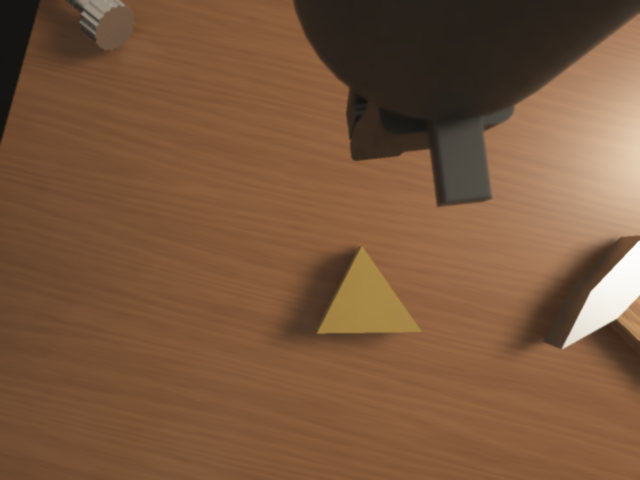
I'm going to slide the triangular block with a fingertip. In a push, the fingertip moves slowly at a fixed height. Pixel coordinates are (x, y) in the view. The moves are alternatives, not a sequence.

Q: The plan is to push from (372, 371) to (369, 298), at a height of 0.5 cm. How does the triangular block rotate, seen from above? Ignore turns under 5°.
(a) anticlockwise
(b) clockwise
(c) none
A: a

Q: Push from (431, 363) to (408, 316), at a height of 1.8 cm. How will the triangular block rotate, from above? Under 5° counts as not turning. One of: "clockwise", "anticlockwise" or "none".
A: anticlockwise

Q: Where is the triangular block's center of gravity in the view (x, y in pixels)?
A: (365, 301)

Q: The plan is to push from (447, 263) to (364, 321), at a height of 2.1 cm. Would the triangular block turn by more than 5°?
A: Yes

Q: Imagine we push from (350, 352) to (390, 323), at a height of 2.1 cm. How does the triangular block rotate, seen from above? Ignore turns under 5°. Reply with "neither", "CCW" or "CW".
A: CCW
